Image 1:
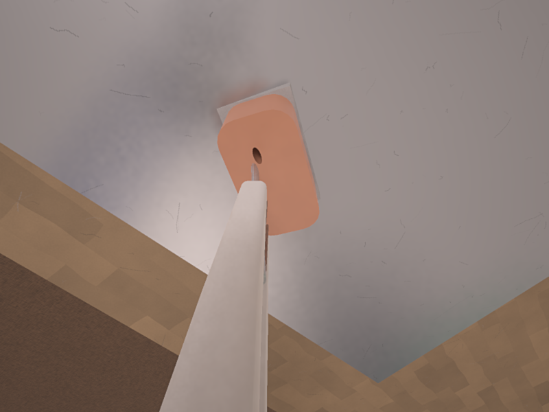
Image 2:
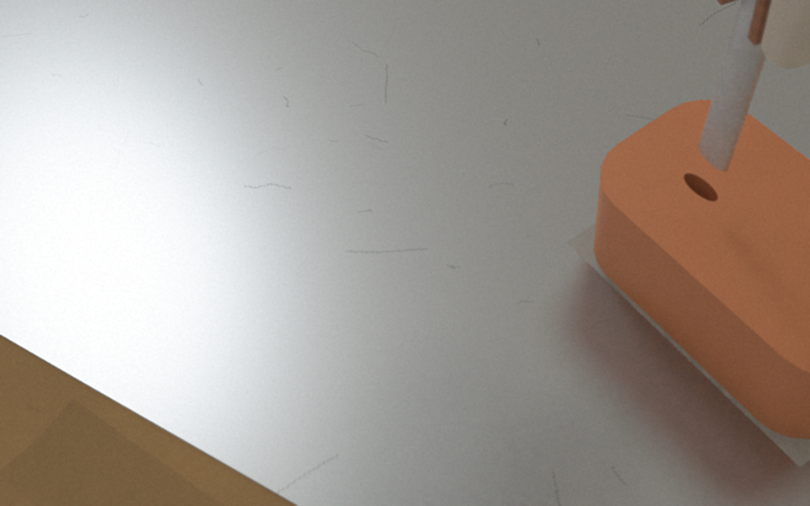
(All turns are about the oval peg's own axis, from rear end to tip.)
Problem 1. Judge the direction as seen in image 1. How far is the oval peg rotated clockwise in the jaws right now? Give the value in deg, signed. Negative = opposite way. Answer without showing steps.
-9
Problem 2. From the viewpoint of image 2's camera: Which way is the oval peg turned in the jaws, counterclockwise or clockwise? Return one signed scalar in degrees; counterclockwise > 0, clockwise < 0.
9
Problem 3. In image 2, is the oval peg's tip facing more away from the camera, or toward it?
Away
